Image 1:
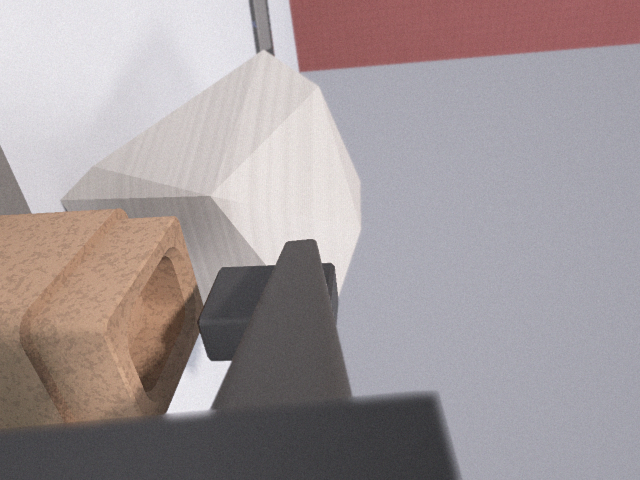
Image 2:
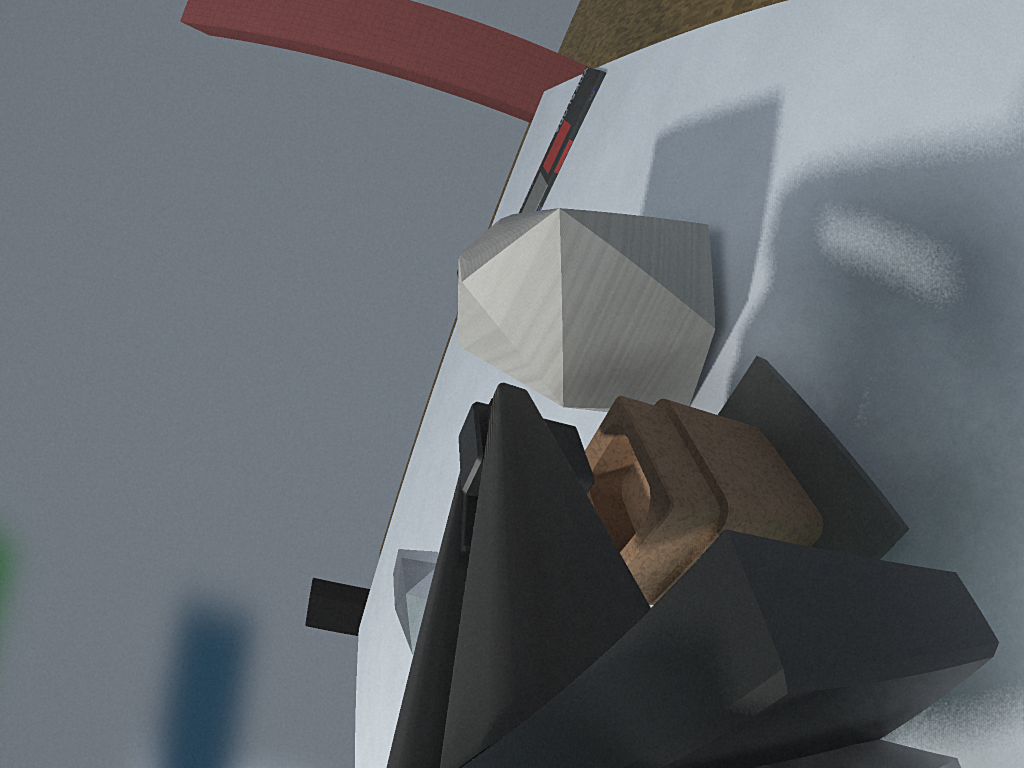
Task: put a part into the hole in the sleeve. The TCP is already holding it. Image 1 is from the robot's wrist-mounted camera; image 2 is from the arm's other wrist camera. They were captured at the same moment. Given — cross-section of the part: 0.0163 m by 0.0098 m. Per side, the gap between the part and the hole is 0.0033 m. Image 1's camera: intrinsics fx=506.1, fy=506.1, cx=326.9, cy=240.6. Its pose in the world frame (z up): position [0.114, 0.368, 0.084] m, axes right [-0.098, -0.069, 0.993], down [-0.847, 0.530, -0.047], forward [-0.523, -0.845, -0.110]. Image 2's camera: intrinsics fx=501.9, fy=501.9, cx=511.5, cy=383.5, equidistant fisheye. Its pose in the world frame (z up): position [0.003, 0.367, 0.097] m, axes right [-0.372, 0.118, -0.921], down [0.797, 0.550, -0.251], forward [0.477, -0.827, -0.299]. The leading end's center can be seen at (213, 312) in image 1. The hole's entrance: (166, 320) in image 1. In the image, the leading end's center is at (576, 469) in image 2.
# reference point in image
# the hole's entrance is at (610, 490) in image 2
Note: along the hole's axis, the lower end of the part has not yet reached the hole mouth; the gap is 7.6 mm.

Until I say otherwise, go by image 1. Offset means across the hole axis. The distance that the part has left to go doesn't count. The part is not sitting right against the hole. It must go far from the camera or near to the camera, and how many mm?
Near to the camera, by 2.9 mm.

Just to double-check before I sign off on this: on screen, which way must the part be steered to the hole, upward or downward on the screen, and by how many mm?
Downward, 1.1 mm

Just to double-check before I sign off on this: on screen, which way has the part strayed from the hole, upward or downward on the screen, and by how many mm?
Upward, 1.1 mm
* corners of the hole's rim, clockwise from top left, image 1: (175, 246), (196, 313), (156, 403), (126, 329)
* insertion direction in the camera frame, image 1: [-0.99, 0.05, 0.11]
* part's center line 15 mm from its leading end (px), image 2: (503, 453)
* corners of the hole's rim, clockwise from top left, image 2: (614, 422), (650, 504), (605, 561), (579, 479)
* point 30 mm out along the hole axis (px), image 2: (464, 459)
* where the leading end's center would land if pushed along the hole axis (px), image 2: (609, 476)
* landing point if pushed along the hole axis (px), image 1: (173, 313)

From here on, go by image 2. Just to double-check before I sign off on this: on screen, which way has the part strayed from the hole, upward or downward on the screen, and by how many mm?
Upward, 2.6 mm

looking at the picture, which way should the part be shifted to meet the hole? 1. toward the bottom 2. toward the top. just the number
1
